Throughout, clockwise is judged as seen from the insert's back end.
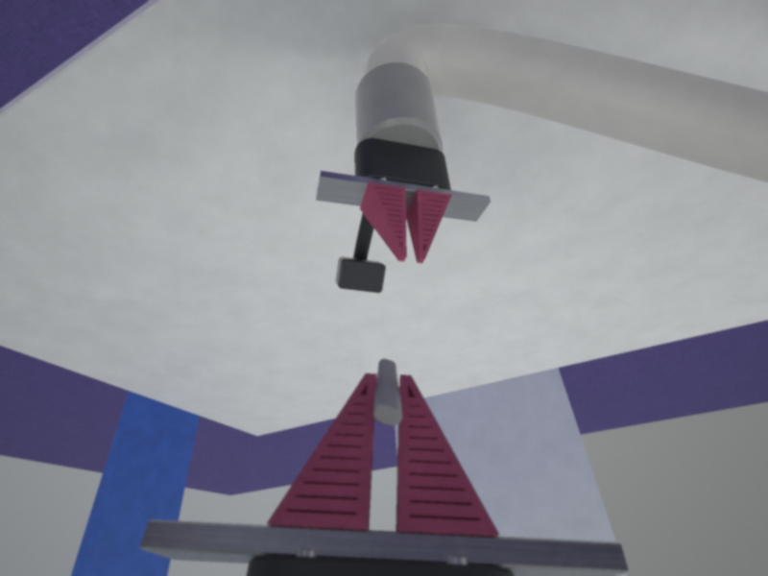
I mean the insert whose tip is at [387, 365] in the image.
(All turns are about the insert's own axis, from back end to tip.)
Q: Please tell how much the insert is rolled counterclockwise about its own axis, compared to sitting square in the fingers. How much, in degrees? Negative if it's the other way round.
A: -16
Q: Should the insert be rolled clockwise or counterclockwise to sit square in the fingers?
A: Counterclockwise
